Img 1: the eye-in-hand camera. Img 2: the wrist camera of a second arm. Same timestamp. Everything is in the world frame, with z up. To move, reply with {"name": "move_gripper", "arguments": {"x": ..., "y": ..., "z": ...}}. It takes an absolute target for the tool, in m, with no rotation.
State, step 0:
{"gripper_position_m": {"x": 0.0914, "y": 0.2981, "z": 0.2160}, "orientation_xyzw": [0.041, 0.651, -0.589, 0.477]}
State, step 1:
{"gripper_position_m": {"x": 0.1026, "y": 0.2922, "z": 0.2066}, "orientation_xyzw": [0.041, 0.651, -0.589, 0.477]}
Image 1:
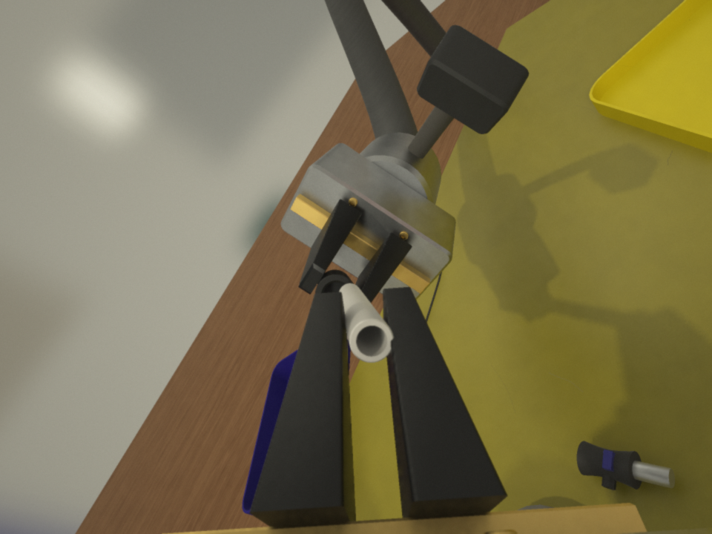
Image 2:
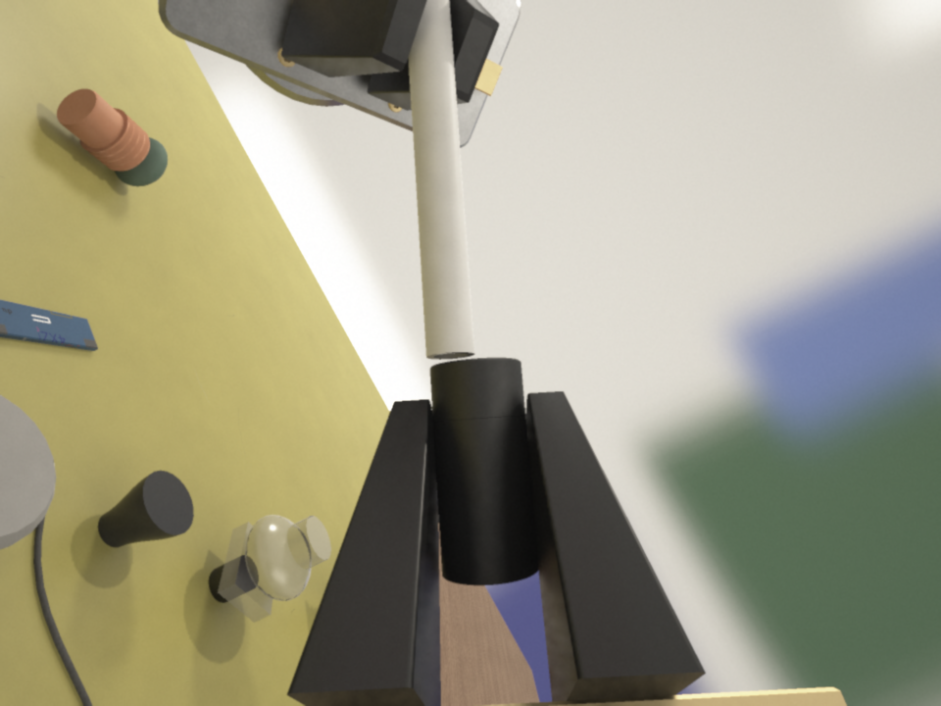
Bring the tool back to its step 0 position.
{"name": "move_gripper", "arguments": {"x": 0.0914, "y": 0.2981, "z": 0.2160}}
